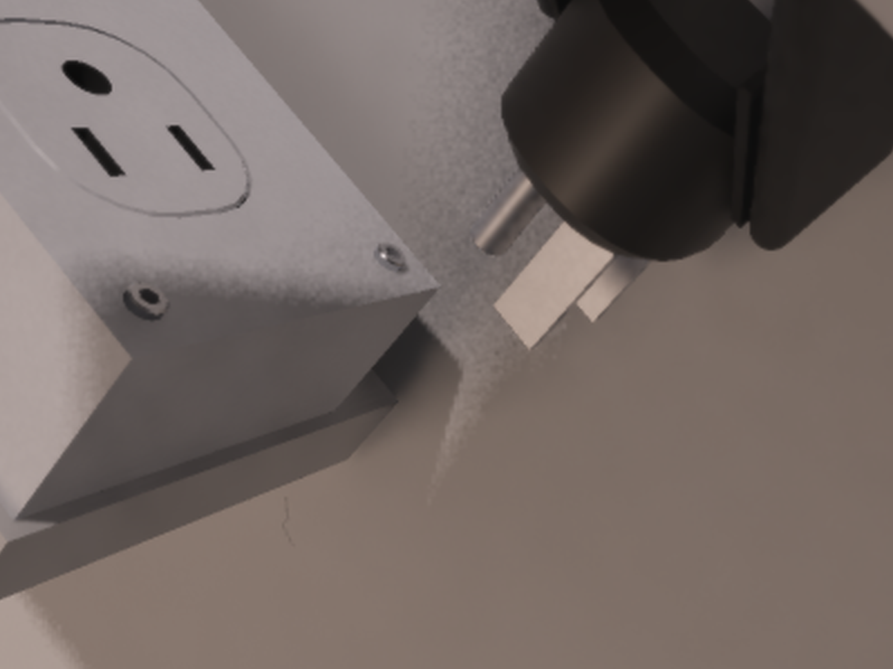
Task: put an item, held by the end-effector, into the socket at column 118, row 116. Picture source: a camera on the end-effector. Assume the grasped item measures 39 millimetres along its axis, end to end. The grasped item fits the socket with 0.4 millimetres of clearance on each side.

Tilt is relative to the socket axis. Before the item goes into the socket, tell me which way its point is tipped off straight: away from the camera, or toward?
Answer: Away

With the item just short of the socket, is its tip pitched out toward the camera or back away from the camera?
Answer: Back away from the camera

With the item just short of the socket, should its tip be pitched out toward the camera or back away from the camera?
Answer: Out toward the camera

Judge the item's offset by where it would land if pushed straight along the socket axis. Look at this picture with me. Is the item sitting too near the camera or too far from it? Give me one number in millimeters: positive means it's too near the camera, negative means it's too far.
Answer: +3 mm

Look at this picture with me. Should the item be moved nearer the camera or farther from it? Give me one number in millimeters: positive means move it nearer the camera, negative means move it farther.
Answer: -3 mm

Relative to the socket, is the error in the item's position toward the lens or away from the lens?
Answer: Toward the lens

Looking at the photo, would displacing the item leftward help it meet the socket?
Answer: Yes

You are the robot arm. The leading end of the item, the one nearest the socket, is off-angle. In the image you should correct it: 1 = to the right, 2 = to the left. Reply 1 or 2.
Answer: 2
